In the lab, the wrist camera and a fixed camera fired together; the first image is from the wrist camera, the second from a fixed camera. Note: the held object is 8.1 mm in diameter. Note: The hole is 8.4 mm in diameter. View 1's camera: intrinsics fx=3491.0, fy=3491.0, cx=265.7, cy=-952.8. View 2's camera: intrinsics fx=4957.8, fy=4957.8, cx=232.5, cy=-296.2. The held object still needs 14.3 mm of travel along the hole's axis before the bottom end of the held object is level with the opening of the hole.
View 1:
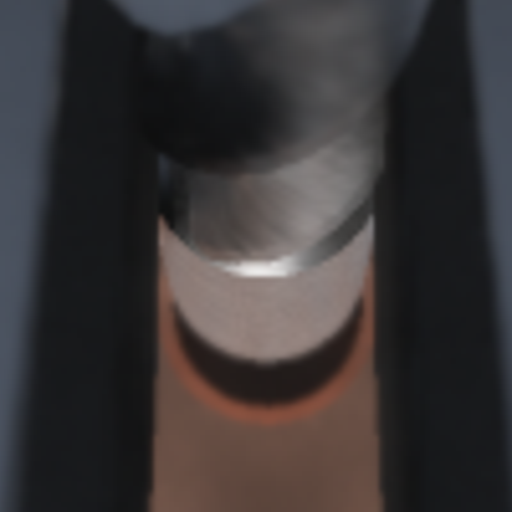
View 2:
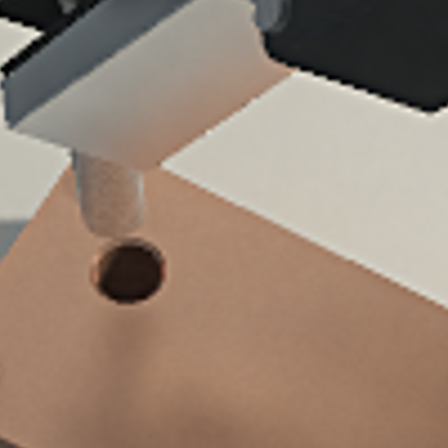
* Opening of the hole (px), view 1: (267, 305)
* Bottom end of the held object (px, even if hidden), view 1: (266, 255)
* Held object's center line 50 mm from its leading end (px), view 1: (266, 43)
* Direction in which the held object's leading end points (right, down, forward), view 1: [0.00, 0.43, 0.90]
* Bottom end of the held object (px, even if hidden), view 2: (114, 214)
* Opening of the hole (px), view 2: (127, 270)
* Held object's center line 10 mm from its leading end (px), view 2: (107, 172)
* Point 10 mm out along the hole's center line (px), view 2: (122, 230)
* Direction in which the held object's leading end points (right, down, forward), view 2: [0.07, 0.59, 0.81]
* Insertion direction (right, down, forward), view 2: [0.04, 0.59, 0.81]
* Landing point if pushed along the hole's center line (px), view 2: (121, 271)
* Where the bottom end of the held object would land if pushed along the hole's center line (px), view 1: (268, 285)
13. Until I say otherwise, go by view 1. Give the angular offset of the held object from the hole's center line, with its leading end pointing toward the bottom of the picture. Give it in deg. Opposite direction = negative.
1
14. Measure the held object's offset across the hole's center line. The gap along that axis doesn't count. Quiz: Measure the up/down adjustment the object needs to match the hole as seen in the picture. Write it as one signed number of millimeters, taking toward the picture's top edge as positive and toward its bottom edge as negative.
-1 mm
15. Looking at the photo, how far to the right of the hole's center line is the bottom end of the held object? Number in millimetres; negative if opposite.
0
